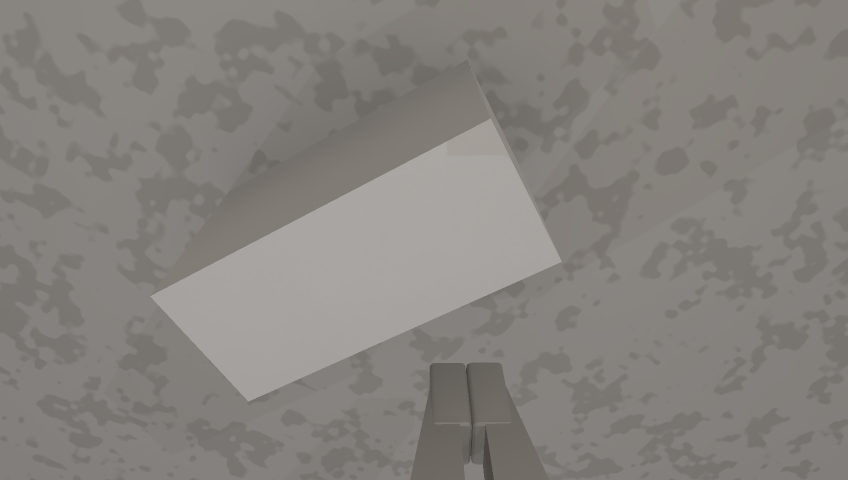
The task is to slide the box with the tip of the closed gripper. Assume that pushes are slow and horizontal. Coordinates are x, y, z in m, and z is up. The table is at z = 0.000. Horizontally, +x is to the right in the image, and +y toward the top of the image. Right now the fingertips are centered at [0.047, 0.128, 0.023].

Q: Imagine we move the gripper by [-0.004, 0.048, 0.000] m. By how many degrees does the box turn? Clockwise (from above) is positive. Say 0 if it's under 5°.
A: -33
